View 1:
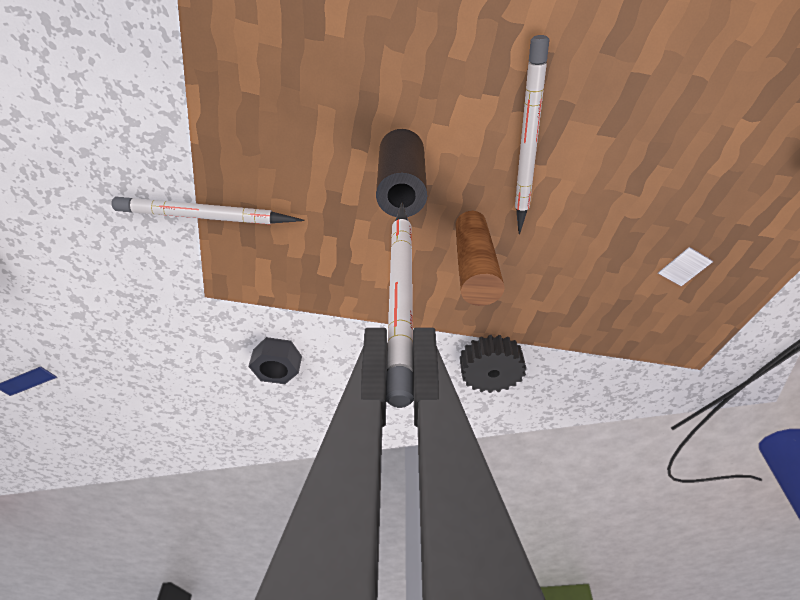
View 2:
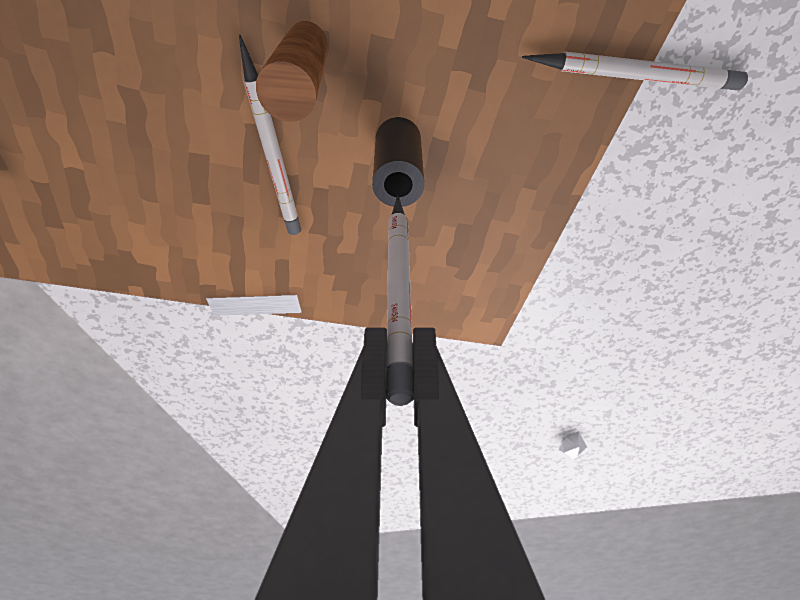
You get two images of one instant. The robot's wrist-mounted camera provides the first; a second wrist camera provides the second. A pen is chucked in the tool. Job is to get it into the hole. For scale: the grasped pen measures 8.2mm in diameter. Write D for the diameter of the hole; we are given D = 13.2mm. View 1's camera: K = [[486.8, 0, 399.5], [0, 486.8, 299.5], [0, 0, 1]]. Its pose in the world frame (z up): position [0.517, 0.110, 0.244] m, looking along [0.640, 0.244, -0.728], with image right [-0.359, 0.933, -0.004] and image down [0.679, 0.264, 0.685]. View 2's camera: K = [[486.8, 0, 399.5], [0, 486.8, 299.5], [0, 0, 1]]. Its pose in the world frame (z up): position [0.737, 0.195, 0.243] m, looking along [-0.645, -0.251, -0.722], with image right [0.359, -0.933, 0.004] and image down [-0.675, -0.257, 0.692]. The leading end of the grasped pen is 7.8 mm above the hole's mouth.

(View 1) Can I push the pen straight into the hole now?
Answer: Yes. It's lined up and straight, so guide it straight in.
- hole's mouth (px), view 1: (401, 196)
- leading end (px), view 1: (402, 203)
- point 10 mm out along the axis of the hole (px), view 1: (401, 207)
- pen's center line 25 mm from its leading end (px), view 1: (401, 235)
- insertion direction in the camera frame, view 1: [0.00, -0.69, 0.73]
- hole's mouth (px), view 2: (398, 184)
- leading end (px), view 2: (397, 196)
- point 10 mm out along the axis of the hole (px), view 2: (398, 196)
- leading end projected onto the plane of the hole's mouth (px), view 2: (397, 187)
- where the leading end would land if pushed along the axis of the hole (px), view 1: (402, 194)
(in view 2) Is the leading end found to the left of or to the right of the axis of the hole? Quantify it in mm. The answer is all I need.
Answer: 0.2 mm left
